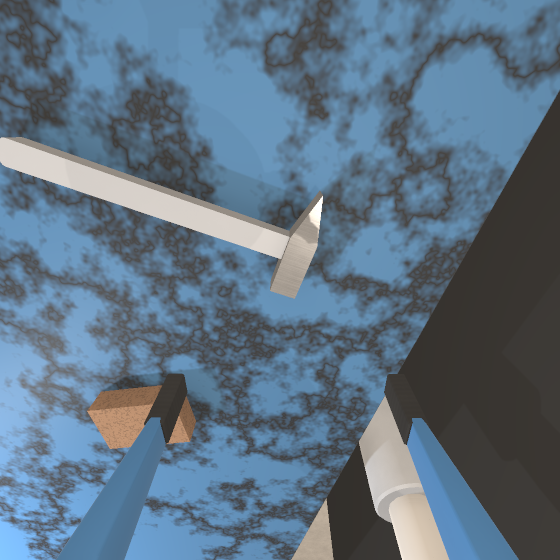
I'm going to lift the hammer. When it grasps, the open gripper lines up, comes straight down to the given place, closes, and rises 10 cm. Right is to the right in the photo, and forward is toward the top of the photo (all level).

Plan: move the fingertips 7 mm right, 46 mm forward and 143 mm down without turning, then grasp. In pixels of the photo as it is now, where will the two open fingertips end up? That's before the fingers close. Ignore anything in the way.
[241, 200] and [347, 199]

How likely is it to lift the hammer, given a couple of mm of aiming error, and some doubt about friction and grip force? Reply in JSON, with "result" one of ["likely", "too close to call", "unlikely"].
{"result": "too close to call"}

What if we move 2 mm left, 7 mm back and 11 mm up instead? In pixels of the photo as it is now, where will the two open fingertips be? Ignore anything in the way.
[174, 418] and [385, 418]

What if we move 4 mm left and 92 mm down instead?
[219, 283] and [338, 282]

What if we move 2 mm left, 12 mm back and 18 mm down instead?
[196, 373] and [366, 373]

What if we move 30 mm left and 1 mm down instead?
[115, 379] and [310, 379]

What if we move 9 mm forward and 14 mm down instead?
[192, 344] and [378, 344]

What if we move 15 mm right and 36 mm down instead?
[236, 331] and [393, 330]

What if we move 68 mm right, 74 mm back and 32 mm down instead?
[329, 436] and [463, 437]

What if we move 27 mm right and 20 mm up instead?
[246, 425] and [480, 426]
